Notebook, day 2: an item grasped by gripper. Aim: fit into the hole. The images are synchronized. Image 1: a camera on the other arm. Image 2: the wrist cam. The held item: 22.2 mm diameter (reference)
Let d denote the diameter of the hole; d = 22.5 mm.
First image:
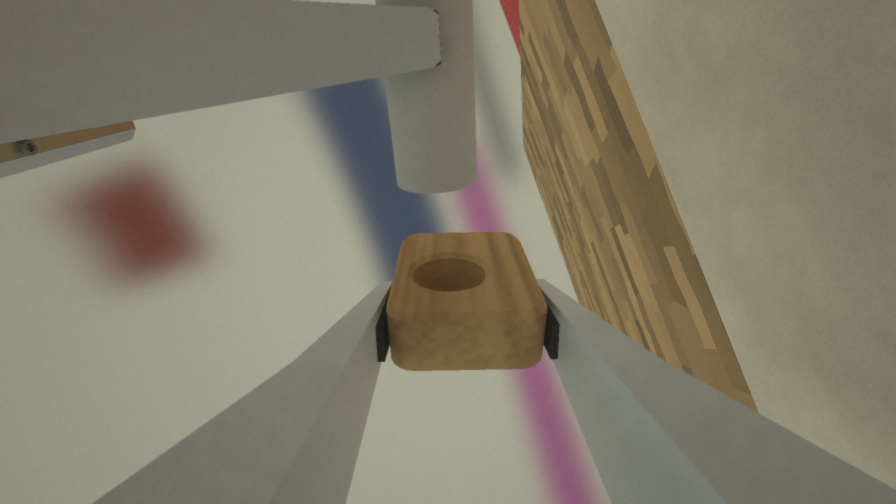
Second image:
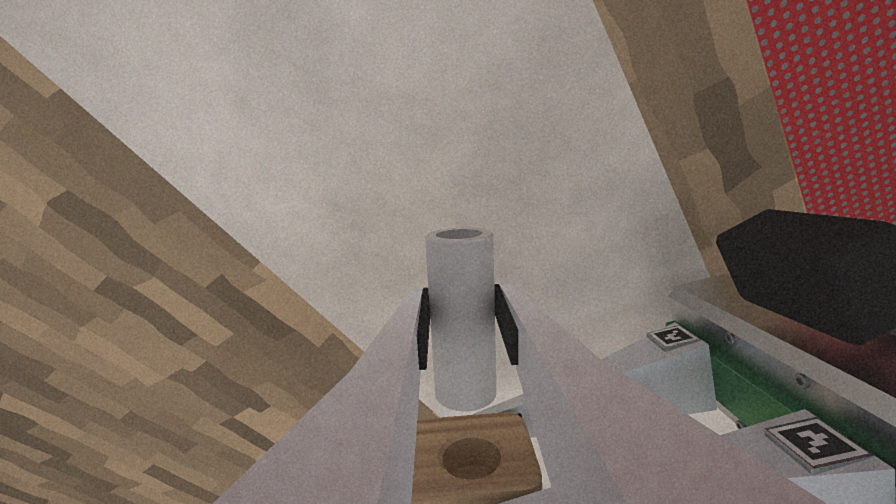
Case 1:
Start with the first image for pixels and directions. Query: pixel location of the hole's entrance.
(449, 270)
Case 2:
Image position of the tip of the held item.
(437, 180)
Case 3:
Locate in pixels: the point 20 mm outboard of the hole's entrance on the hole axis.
(448, 208)
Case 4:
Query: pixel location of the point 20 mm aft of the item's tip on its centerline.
(431, 104)
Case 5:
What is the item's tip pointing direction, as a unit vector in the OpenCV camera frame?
[0.06, 0.89, 0.46]
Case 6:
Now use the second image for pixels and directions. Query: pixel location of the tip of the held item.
(465, 391)
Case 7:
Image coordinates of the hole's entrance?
(471, 453)
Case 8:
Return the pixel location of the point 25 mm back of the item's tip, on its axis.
(463, 328)
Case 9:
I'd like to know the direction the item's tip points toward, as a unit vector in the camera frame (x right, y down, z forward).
[0.05, 0.97, 0.25]
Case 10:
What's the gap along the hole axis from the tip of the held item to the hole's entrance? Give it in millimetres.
28.1 mm
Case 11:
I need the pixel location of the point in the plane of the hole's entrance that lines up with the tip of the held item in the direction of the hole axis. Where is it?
(470, 459)
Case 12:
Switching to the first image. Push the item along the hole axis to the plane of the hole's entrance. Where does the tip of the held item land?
(439, 269)
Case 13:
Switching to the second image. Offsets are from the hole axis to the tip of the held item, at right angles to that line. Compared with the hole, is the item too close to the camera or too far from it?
Too close
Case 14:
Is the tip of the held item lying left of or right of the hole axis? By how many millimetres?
0.2 mm left
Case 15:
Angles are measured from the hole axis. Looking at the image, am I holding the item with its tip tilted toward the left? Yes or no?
Yes
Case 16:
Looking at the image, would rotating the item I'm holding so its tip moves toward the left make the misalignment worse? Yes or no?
Yes
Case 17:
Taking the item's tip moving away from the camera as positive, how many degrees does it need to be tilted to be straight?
-2°
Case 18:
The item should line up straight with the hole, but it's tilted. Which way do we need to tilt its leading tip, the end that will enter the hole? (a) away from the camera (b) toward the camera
b
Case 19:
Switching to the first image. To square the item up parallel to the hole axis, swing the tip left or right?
Left
